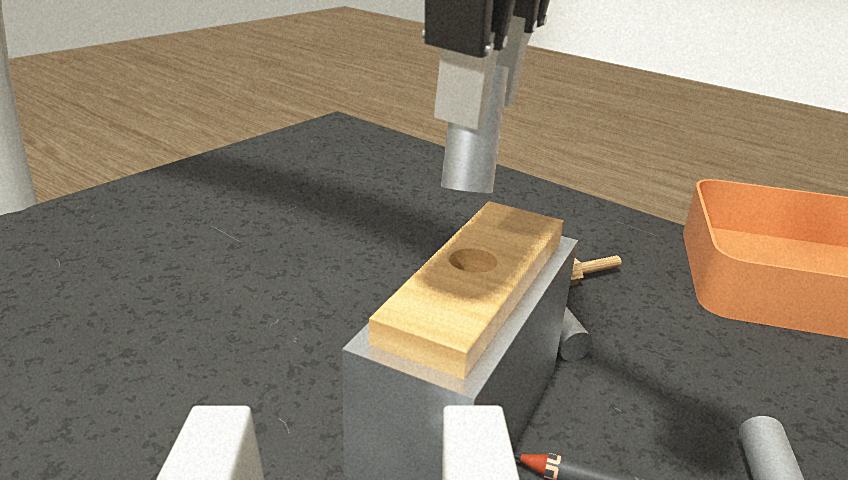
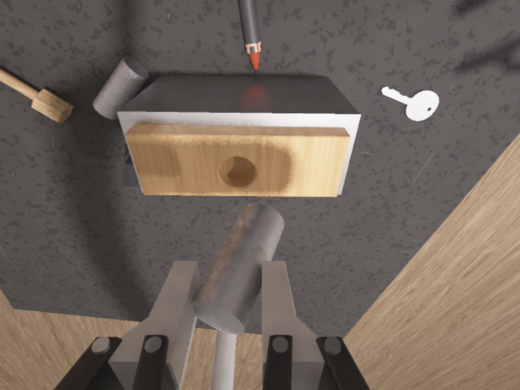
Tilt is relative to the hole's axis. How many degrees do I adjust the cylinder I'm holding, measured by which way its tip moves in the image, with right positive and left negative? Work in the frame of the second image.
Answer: -19°
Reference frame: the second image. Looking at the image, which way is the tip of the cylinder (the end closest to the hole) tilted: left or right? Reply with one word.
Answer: right
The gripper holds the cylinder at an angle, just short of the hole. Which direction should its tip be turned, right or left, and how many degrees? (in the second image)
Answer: Left, 19 degrees
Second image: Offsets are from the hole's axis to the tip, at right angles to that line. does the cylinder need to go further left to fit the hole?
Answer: yes
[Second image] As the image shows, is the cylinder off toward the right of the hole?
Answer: Yes
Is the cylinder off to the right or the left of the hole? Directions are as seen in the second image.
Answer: It's off to the right.
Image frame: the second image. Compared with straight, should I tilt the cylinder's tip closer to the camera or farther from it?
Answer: Farther from the camera.
